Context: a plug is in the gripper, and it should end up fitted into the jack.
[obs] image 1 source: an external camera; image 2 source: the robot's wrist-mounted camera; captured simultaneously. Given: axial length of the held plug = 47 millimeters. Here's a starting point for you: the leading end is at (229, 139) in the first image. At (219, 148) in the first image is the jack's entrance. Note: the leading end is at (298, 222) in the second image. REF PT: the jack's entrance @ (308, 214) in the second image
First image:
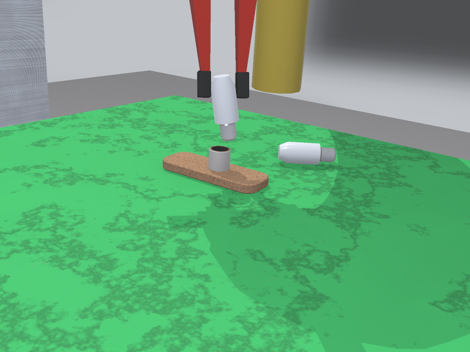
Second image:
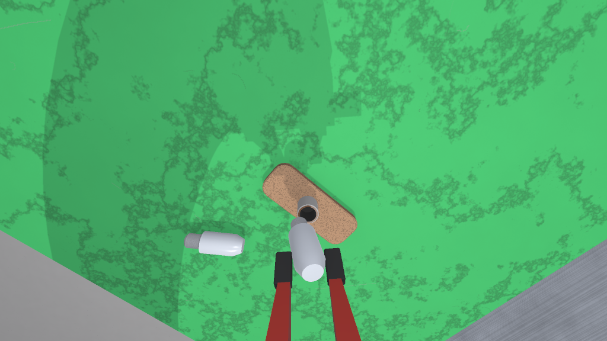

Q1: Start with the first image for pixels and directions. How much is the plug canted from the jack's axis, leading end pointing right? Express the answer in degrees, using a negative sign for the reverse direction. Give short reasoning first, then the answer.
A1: Leading end at (229, 139)
30 mm back along its center line: (224, 99)
If it were straight, that would be at (231, 99)
The difference has a component of 7.3 px left
At about 1.39 px/mm, that's 7.3 / 1.39 = 5.3 mm
Its tail end leans asin(5.3 / 30) = 10° that way, so its leading end points right
Answer: 10

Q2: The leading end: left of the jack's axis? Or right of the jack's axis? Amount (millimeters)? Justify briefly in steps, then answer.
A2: Leading end at (229, 139), jack at (219, 148)
Gap along the axis ≈ 6.3 mm
Pushed straight in, it lands at (228, 147)
Its miss has a component of 8.7 px right
Scale that way ≈ 1.35 px/mm
Offset = 8.7 / 1.35 = 6.4 mm
Answer: Right, 6.4 mm

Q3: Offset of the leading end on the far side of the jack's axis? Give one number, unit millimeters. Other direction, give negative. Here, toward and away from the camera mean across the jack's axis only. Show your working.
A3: The first image: leading end at (229, 139), jack at (219, 148)
The second image: leading end at (298, 222), jack at (308, 214)
Let g be the gap along the axis, d the offset away from the first image's camera, and s the offset to the right in the first image
s ≈ 6.4 mm
In the first image it looks 7.2 mm out along the axis: 0.95 g + 0.3 d = 7.2
In the second image it looks 5.5 mm out along the axis: 0.5 g + 0.85 d - 0.16 s = 5.5
Solving: g = 6.3 mm, d = 4.0 mm
Answer: 4.0

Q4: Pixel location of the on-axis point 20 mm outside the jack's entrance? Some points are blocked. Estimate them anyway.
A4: (221, 122)

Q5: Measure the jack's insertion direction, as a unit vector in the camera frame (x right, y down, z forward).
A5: [-0.06, 0.93, 0.35]

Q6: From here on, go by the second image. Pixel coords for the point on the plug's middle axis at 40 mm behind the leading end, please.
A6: (310, 263)

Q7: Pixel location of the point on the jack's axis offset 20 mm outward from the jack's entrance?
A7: (308, 229)

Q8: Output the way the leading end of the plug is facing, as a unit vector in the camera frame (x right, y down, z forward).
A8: [-0.18, -0.34, 0.92]

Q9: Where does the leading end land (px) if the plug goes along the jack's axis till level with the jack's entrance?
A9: (298, 218)
